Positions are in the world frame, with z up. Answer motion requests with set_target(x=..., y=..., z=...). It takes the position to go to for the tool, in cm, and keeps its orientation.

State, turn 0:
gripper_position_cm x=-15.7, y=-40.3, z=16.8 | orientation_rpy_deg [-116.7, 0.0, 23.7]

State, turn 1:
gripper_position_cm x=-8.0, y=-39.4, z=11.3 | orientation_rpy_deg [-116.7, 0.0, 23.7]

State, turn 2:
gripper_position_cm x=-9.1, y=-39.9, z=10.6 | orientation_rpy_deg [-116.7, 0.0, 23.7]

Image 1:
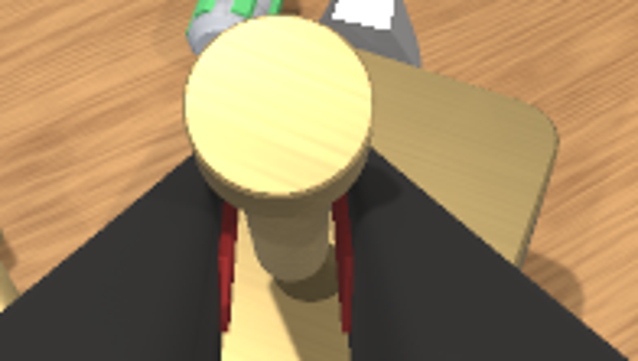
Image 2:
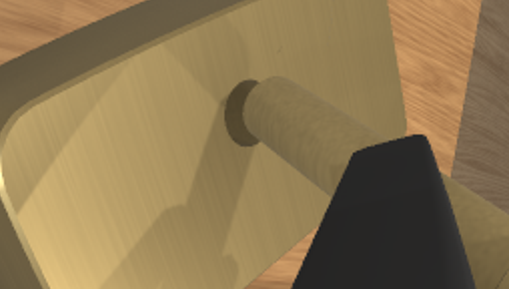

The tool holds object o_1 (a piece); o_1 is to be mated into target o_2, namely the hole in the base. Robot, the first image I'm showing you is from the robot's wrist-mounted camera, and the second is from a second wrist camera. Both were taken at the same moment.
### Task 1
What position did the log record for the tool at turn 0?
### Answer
x=-15.7, y=-40.3, z=16.8

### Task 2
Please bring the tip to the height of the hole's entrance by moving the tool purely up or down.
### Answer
set_target(x=-9.1, y=-39.9, z=9.6)
